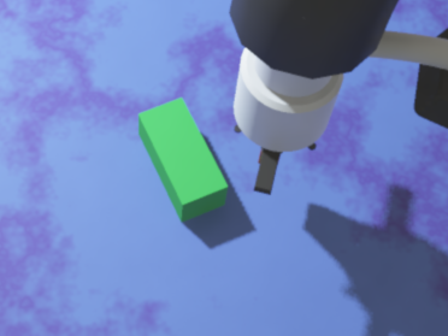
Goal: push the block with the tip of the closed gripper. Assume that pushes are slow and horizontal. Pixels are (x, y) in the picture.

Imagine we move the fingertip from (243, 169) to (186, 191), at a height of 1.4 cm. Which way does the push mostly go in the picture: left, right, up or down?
left

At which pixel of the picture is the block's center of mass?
(181, 159)

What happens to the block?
It slides, and turns clockwise by about 40° (seen from above).
